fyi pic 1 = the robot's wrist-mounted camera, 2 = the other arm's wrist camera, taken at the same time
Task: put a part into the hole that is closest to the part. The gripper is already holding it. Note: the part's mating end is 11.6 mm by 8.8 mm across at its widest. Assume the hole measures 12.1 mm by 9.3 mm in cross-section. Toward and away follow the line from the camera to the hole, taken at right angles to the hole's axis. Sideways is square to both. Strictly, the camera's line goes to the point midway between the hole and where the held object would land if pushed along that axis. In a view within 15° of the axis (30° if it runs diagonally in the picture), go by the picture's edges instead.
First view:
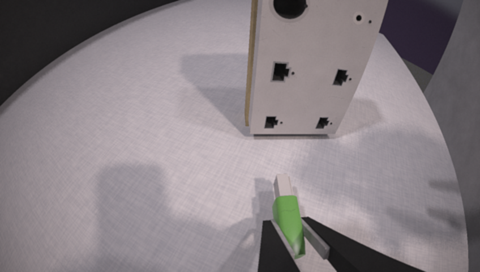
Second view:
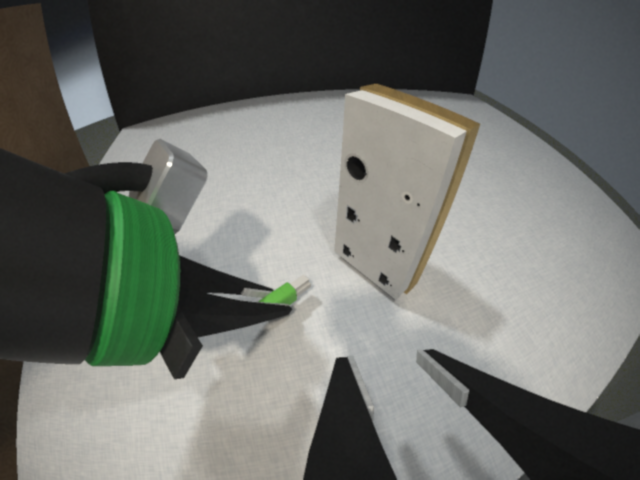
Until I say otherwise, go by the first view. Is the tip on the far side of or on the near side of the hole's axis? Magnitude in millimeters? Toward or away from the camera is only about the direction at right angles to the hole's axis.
1.5 mm to the far side
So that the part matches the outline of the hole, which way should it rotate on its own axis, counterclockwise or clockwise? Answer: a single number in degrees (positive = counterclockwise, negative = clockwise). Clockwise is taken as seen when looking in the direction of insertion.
-1
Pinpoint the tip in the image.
(280, 178)
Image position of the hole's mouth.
(270, 122)
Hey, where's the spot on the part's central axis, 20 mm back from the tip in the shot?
(285, 209)
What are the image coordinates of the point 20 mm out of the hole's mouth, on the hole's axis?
(274, 143)
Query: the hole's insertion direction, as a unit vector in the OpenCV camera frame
[-0.03, -0.75, 0.66]
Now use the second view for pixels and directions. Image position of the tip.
(306, 281)
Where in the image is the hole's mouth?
(346, 250)
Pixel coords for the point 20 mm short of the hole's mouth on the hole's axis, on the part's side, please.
(329, 262)
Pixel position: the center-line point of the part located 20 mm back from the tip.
(287, 294)
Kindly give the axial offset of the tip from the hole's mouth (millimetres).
46.3
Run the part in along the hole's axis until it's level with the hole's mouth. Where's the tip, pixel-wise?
(346, 251)
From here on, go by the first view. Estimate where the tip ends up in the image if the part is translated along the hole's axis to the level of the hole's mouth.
(269, 123)
